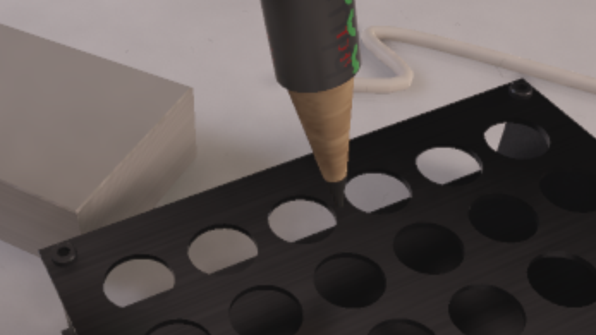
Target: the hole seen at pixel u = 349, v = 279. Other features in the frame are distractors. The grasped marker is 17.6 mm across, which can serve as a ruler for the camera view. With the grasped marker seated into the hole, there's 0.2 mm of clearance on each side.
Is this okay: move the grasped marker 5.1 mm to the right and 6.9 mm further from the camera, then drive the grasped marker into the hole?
No. That move goes the wrong way. Tilt the grasped marker's top 12° to the right, pivoting on its leading end. Move the grasped marker 5.1 mm to the right and 6.9 mm nearer to the camera. Then slide it straight in.
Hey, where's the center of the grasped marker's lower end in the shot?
(339, 205)
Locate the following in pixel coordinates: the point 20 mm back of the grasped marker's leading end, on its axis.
(329, 138)
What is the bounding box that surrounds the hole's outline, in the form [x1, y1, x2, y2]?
[313, 252, 386, 308]
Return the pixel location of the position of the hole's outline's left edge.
(313, 274)
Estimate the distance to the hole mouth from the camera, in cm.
20.5 cm
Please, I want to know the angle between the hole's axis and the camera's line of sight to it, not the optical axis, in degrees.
40
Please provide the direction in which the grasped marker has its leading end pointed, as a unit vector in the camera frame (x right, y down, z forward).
[0.23, 0.67, 0.71]
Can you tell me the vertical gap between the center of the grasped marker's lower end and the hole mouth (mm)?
18.3
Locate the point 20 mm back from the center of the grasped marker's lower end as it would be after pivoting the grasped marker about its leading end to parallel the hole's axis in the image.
(348, 139)
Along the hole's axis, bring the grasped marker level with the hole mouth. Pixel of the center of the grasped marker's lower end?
(332, 256)
